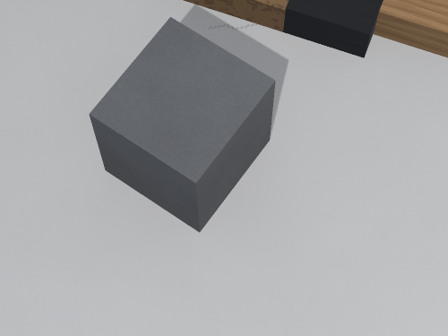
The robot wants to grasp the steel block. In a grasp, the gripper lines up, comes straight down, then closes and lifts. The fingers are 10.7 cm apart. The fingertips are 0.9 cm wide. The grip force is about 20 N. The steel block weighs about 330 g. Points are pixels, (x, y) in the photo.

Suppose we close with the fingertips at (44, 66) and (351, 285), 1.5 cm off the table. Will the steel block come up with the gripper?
Yes.
